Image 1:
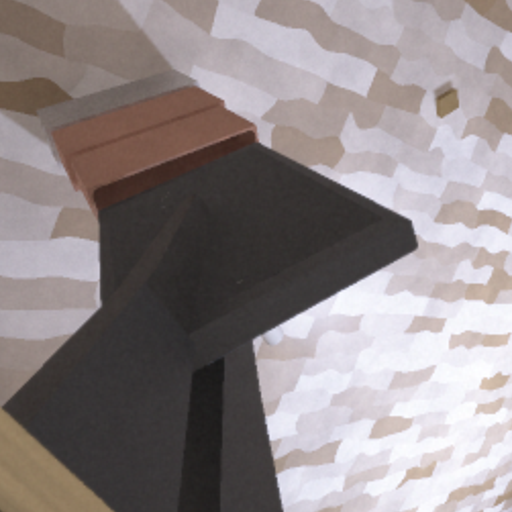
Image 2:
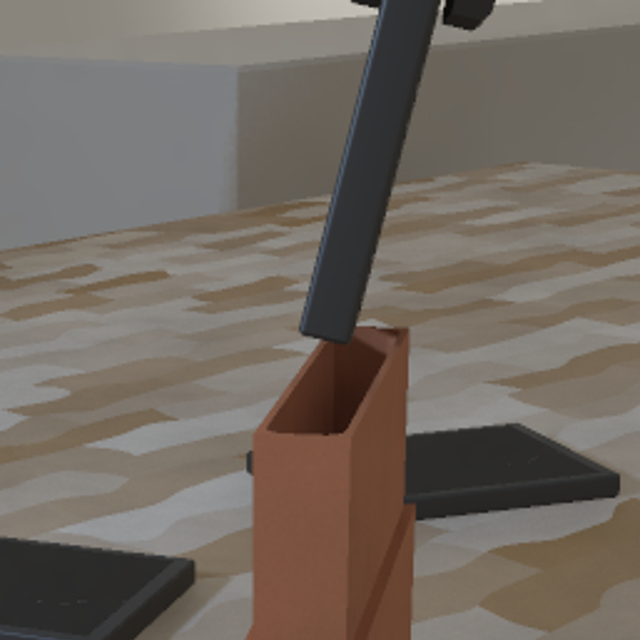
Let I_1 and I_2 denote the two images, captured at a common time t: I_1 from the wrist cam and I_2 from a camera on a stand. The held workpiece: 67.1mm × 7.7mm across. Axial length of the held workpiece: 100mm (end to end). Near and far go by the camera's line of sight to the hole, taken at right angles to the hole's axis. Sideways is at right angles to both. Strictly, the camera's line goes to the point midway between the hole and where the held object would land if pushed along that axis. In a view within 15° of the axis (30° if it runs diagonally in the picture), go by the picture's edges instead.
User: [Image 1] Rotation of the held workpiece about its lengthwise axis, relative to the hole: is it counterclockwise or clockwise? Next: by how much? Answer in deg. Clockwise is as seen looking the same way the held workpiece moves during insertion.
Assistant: 6° counterclockwise

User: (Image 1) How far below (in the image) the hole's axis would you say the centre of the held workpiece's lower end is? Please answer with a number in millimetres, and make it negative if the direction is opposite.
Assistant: 2.9

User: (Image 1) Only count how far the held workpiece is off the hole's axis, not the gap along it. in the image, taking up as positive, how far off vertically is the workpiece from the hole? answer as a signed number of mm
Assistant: -2.9 mm

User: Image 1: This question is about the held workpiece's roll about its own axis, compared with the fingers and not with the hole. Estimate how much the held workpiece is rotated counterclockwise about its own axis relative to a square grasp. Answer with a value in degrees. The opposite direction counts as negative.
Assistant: -14

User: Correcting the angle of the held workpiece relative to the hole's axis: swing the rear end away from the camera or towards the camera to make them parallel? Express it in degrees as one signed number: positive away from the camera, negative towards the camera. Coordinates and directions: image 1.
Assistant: 15
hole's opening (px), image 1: (181, 169)
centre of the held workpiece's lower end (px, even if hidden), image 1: (184, 182)
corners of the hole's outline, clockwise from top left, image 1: (90, 190), (254, 128), (258, 151), (99, 216)
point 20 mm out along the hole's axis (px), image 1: (202, 188)
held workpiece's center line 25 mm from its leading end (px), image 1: (197, 200)
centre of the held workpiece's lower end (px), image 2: (331, 324)
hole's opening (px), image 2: (339, 375)
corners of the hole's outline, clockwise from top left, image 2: (337, 327), (402, 328), (343, 436), (262, 432)
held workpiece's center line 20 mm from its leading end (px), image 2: (363, 198)
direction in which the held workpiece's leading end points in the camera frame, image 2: [-0.21, 0.94, 0.26]
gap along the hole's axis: 7.7 mm
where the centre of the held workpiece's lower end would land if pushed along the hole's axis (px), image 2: (330, 371)
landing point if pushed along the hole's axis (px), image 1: (177, 175)
